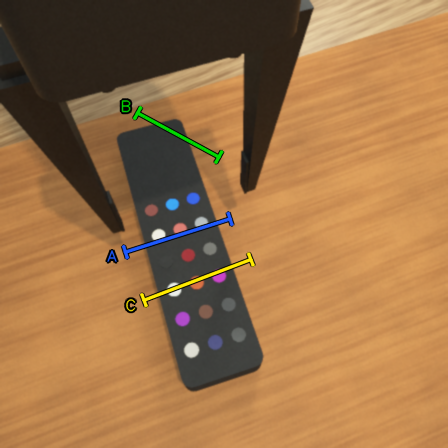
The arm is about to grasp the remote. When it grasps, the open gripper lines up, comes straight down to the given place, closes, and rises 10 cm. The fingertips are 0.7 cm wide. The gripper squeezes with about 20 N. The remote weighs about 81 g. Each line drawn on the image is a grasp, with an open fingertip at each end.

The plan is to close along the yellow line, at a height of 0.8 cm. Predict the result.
It's held firmly, and lifts cleanly.
